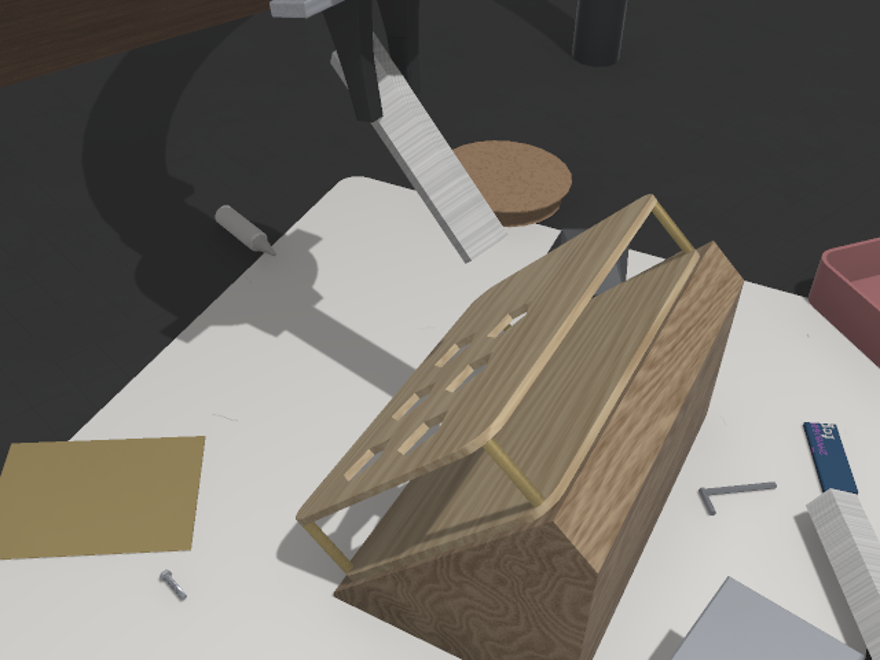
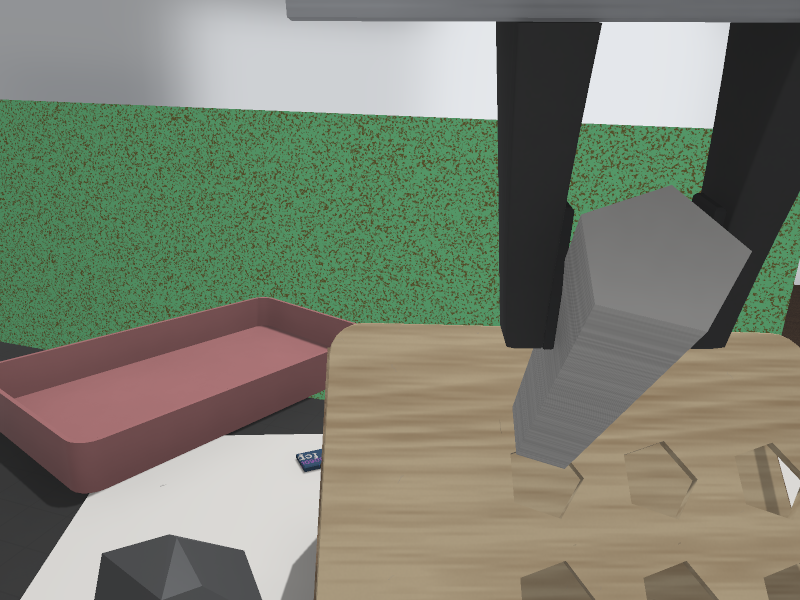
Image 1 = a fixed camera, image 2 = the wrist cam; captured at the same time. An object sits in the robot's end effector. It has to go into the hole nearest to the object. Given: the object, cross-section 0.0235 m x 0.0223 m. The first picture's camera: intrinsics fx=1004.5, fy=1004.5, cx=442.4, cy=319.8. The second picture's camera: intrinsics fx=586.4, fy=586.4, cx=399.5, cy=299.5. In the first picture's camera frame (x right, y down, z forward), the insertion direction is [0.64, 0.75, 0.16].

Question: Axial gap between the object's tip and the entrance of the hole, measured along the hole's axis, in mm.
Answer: 32 mm
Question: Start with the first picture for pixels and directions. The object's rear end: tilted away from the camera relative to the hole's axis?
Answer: Yes
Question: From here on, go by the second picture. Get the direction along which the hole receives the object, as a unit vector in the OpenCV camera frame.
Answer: [-0.07, 0.42, 0.90]
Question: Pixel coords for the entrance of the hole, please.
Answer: [544, 477]
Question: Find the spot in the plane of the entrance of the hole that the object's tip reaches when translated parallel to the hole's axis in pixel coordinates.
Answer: [521, 449]
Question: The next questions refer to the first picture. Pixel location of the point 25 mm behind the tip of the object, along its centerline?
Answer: [455, 203]
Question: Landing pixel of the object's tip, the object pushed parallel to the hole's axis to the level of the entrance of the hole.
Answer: [530, 303]
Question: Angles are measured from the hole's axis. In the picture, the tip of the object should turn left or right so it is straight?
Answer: right
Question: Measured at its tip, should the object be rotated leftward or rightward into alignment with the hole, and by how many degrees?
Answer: Rightward, 5.7°
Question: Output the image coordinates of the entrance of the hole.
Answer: [509, 320]
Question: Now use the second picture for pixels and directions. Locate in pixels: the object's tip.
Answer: [547, 429]
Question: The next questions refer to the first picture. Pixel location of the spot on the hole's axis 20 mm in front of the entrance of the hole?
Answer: [481, 287]
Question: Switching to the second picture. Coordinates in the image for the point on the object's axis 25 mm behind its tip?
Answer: [560, 408]
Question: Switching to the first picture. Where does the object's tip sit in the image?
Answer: [486, 250]
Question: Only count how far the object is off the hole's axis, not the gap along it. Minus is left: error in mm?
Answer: 12 mm
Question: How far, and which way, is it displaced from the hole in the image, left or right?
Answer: 12 mm right
